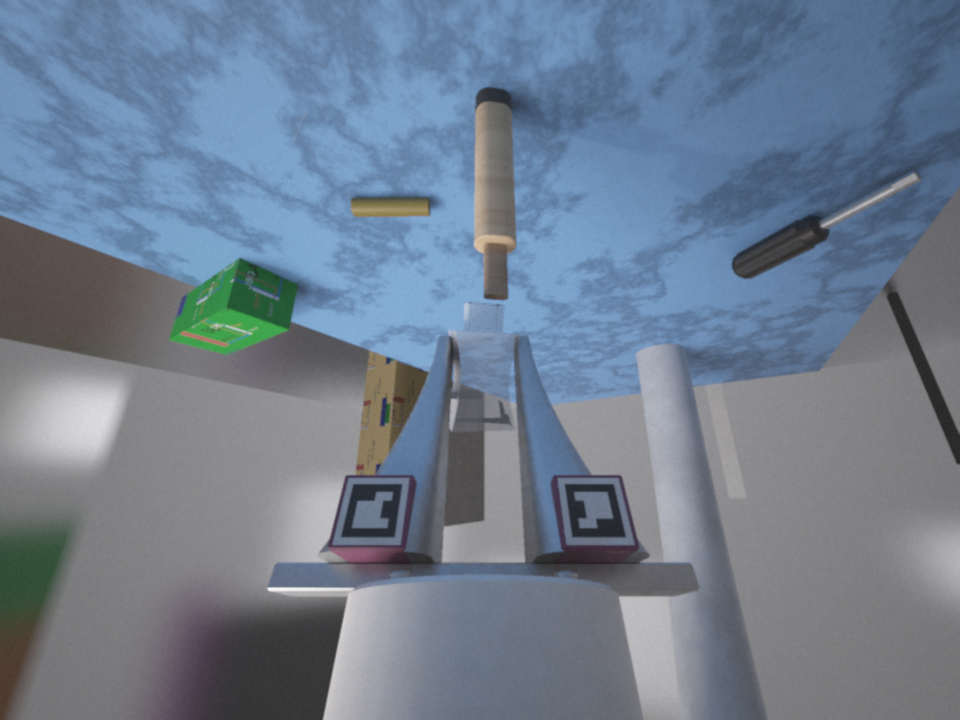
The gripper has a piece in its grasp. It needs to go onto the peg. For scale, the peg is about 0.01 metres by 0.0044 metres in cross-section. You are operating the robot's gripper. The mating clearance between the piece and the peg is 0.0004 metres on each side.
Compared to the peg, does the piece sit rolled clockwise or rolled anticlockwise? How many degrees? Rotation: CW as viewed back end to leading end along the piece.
Clockwise, 8°
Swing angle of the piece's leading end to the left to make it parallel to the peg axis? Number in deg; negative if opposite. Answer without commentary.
3
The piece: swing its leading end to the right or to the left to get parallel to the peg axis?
Left
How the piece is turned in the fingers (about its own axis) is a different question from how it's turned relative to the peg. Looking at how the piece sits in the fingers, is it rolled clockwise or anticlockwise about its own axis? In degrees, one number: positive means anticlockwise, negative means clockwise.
-14
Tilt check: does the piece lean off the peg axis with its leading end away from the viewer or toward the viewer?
Toward
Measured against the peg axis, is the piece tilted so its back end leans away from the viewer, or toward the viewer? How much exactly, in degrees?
Away, 24°
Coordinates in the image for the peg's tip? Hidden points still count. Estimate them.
(496, 297)
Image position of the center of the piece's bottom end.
(484, 304)
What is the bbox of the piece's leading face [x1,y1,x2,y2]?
[464, 301, 504, 305]
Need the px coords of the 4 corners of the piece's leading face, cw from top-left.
(464, 303), (468, 301), (504, 304), (498, 305)
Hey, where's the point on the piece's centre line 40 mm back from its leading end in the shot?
(479, 403)
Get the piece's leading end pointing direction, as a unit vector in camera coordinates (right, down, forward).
[0.05, -1.00, -0.08]
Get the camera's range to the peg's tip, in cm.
14.3 cm
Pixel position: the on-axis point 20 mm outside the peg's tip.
(496, 343)
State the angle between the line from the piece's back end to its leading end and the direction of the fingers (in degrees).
44°
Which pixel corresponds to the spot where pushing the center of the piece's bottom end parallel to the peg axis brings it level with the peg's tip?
(484, 296)
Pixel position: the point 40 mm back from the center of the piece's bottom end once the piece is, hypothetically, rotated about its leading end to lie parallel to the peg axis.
(484, 403)
